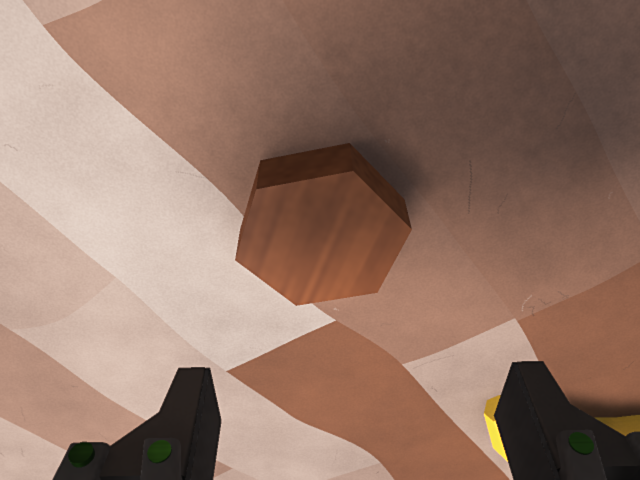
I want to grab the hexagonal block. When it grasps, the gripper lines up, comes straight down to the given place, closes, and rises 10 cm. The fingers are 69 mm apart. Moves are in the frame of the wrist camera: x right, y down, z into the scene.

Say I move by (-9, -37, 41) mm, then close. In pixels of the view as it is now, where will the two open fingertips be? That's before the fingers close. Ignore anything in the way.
(213, 241) and (430, 237)

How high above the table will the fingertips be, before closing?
8 mm

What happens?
It's held firmly, and lifts cleanly.

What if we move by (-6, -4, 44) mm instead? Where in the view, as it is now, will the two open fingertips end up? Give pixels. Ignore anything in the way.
(224, 343) and (436, 339)

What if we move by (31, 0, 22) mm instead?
(341, 372) and (584, 367)
